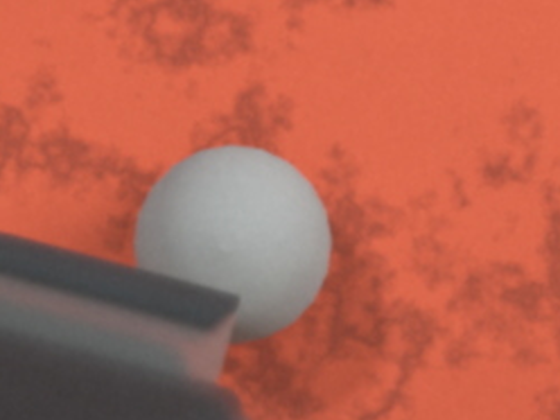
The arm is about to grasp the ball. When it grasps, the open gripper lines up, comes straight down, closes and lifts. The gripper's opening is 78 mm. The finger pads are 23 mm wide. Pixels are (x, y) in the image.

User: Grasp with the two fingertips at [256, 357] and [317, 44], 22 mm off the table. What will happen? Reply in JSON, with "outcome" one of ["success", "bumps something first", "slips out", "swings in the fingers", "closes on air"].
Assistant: {"outcome": "success"}
